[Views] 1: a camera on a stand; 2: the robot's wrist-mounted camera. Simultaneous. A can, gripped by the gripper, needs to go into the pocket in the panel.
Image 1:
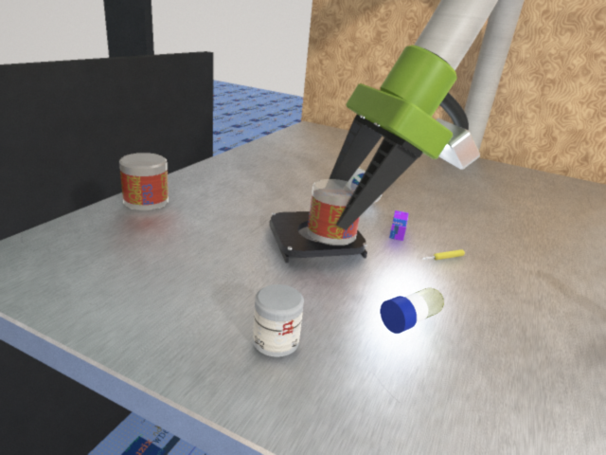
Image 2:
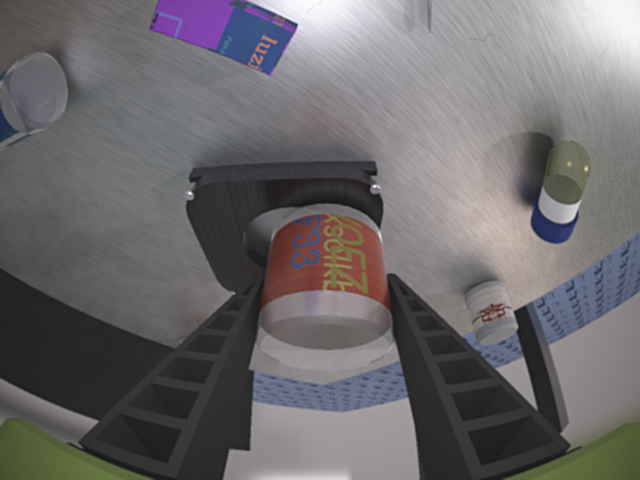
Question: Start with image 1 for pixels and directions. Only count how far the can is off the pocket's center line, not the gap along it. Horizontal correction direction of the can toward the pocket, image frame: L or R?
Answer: L
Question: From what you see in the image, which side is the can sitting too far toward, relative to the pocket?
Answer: The right
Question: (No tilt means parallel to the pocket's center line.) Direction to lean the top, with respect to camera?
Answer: Toward the camera.
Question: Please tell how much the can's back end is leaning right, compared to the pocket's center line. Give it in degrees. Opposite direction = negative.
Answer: 0
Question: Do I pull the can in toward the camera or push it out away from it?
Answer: Push it out away from the camera, 11.9 mm.
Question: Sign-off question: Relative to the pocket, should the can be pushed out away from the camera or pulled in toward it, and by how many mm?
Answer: Out away from the camera, 11.9 mm
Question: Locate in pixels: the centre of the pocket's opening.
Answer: (321, 230)
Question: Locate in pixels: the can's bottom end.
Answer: (331, 235)
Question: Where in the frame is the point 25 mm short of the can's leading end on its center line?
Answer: (334, 213)
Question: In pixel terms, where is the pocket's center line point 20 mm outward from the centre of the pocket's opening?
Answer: (324, 214)
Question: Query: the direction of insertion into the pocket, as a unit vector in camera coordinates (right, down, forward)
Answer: [-0.10, 0.89, 0.45]
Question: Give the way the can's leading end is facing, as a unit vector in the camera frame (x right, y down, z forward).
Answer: [-0.11, 0.91, 0.40]
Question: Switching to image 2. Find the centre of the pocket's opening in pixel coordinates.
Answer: (295, 246)
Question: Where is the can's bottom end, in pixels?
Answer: (326, 242)
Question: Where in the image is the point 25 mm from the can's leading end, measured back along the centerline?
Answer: (326, 287)
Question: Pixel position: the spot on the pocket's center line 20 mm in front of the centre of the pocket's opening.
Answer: (294, 281)
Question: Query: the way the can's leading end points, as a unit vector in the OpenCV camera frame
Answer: [0.03, -0.74, 0.67]
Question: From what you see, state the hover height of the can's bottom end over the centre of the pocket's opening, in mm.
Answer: 2.3
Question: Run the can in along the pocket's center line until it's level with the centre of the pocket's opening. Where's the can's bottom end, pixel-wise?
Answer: (326, 238)
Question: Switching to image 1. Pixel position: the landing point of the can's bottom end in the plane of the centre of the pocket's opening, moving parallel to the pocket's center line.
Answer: (331, 237)
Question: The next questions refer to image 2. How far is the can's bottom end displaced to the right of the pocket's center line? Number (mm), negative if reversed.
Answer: 14.7
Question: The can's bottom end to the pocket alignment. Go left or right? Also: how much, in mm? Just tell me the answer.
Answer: 14.7 mm left
